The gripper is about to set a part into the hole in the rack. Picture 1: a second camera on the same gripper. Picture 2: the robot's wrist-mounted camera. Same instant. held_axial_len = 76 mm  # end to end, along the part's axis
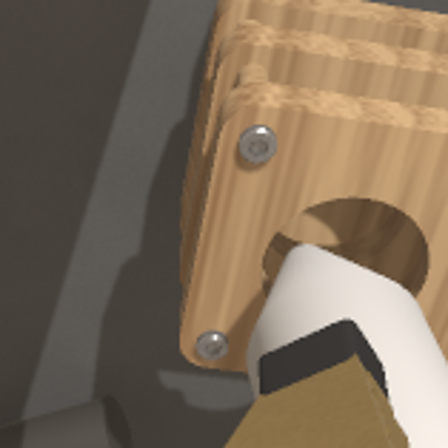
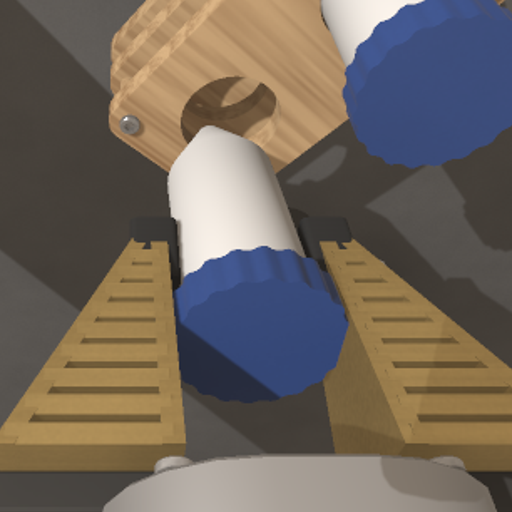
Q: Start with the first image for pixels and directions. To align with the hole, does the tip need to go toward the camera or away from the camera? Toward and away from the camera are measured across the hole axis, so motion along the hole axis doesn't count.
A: away

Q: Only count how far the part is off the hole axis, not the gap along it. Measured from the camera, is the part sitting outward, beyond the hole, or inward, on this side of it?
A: Inward

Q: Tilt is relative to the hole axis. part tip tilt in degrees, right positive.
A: -7.6

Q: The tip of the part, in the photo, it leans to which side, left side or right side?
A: left
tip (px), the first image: (303, 262)
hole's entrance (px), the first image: (344, 270)
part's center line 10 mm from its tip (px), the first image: (317, 298)
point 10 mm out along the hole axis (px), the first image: (351, 310)
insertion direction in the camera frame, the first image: [-0.01, -0.73, 0.68]
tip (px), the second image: (209, 136)
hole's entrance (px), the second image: (230, 120)
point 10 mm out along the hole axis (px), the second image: (234, 143)
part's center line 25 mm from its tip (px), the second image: (221, 187)
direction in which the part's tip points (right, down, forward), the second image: [-0.01, -0.63, 0.78]
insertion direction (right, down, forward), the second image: [0.00, -0.73, 0.69]
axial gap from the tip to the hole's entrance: 0.6 mm
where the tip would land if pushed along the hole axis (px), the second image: (209, 134)
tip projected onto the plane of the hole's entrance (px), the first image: (303, 260)

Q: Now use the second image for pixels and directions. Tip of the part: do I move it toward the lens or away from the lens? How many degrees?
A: Toward the lens, 7.4°

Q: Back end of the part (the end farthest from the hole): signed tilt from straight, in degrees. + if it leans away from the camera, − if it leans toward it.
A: -7.4°

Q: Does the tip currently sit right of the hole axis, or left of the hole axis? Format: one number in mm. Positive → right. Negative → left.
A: -6.1

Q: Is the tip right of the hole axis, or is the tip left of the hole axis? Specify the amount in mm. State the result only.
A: 6.1 mm left
